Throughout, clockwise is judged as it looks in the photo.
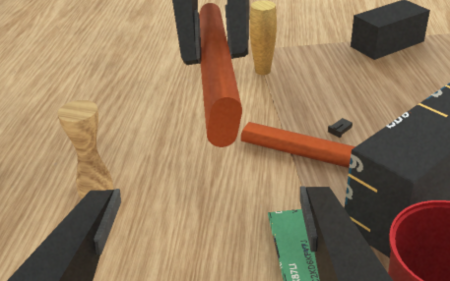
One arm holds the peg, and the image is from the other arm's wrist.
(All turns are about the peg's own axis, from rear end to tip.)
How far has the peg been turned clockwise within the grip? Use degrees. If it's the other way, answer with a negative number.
21

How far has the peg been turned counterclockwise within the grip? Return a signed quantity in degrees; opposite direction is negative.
-21
